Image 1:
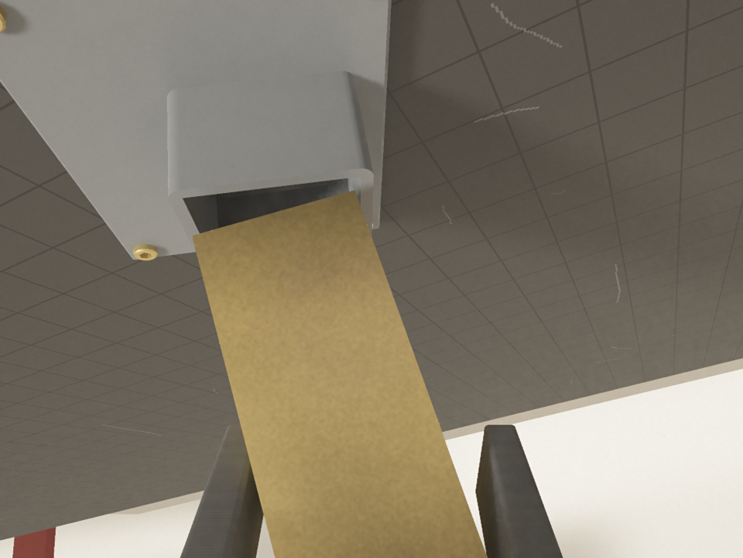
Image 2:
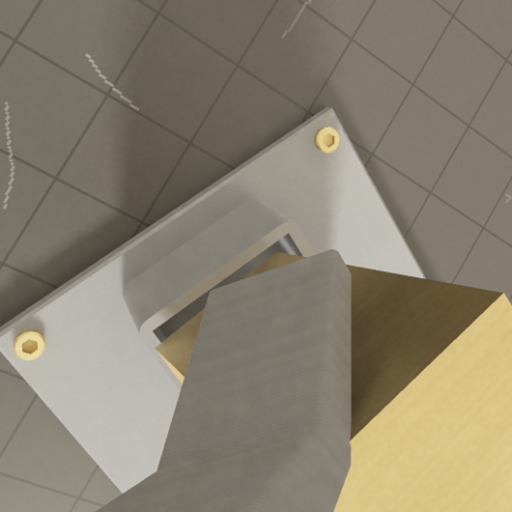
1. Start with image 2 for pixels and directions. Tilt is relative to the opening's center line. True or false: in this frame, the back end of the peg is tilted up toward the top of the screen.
True
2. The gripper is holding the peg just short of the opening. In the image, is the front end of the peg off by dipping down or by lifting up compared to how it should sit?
down
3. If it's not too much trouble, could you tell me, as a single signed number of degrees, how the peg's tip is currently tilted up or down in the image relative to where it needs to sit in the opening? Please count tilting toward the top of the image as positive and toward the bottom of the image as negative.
-12°
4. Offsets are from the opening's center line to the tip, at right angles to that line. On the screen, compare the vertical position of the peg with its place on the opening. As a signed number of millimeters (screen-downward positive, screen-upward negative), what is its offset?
+1.3 mm
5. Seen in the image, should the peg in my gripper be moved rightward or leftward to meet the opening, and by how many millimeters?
Rightward, 2.2 mm
